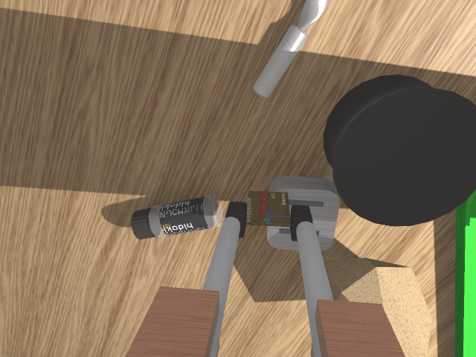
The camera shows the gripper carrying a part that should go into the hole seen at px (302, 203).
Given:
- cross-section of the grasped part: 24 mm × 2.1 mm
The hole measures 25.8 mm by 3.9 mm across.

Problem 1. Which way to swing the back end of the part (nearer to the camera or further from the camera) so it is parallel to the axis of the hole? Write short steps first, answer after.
If it were straight, the part would be seen about 29° from end-on
It's seen about 32° from end-on
Its back end leans 32 - 29 = 3° further from the camera, so its leading end points nearer to the camera
Final answer: nearer
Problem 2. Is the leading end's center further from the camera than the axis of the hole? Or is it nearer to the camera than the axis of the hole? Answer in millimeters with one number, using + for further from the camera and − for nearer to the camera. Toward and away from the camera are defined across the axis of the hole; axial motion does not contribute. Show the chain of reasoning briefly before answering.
Leading end at x=268, y=192, hole at x=302, y=203
Gap along the axis ≈ 1.5 mm
Pushed straight in, it lands at x=268, y=191
Its miss has a component of 13.2 px nearer to the camera
Scale that way ≈ 1.4 px/mm
Offset = 13.2 / 1.4 = 9.4 mm
Final answer: -9.4
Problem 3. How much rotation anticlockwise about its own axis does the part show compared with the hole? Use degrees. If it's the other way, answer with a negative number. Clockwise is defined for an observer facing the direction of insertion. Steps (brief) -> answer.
Across its leading end, its midline runs from x=248, y=192 to x=287, y=193
Matched to the hole, that would run from x=248, y=191 to x=287, y=193
So it's rolled about 1° anticlockwise
Final answer: 1
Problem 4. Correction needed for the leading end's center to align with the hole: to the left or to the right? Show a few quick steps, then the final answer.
Leading end at x=268, y=192, hole at x=302, y=203
Gap along the axis ≈ 1.5 mm
Pushed straight in, it lands at x=268, y=191
Its miss has a component of 33.6 px to the left
Scale that way ≈ 1.61 px/mm
Offset = 33.6 / 1.61 = 20.9 mm
Final answer: right
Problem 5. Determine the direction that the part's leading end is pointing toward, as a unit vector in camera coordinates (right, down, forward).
[0.08, -0.50, 0.87]
